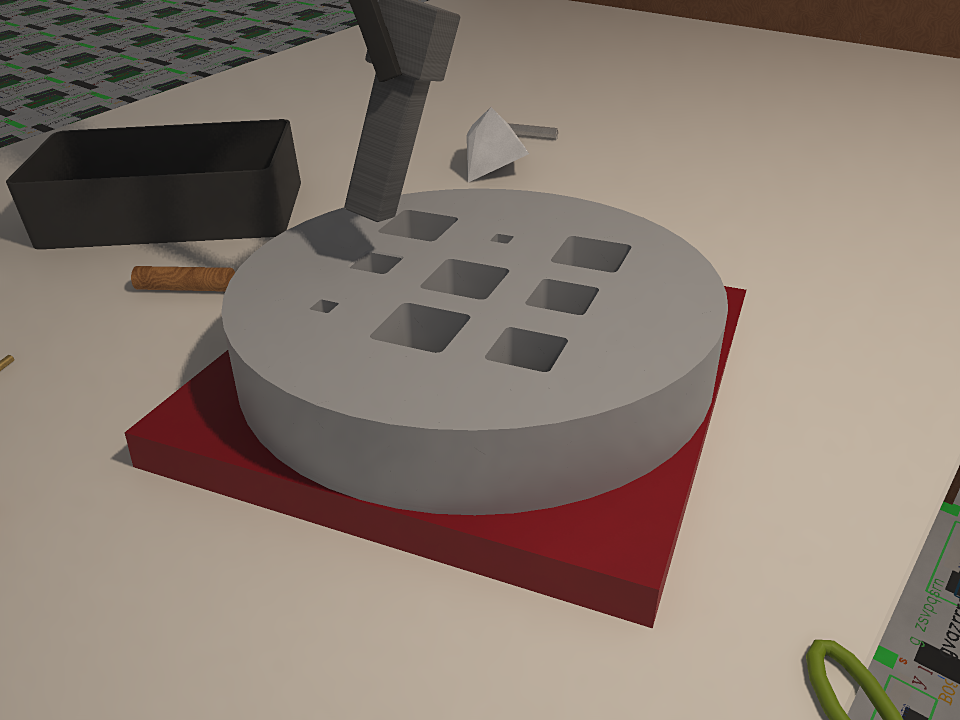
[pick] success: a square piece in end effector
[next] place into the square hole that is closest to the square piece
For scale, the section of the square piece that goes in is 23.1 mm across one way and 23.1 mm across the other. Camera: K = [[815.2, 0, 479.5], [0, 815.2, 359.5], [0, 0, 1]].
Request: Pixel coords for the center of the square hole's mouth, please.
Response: (375, 261)
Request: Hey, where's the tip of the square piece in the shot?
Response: (369, 213)
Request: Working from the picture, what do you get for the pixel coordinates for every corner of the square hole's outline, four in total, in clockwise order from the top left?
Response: (348, 266), (368, 250), (403, 256), (384, 273)
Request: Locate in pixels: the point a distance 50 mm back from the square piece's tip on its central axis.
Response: (391, 127)
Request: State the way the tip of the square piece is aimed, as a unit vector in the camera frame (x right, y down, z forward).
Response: [-0.29, 0.87, 0.39]
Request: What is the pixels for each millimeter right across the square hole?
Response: 1.7
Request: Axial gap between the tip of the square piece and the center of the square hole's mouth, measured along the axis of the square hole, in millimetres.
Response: 30.0 mm
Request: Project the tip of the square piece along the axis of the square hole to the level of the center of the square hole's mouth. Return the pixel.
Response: (373, 260)
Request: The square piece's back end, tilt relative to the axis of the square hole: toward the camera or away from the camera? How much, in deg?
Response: away, 6.2°
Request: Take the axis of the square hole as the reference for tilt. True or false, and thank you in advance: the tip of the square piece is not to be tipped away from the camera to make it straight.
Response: False
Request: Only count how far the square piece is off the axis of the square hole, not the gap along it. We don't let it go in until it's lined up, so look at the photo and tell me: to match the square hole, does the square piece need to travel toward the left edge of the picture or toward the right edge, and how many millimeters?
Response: Toward the right edge, 1.2 mm
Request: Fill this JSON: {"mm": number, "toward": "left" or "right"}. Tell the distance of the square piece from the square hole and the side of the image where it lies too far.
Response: {"mm": 1.2, "toward": "left"}
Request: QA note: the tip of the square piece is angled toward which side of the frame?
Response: Left
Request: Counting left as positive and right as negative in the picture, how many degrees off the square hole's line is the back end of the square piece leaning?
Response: -18.3°
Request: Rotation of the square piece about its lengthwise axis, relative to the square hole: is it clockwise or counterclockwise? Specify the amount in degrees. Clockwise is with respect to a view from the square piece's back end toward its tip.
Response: counterclockwise, 0.4°
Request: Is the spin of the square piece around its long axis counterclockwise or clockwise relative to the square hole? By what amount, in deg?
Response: counterclockwise, 0.4°
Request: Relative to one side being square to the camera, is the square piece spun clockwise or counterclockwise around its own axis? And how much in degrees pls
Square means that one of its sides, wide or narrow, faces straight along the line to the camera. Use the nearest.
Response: clockwise, 24.1°
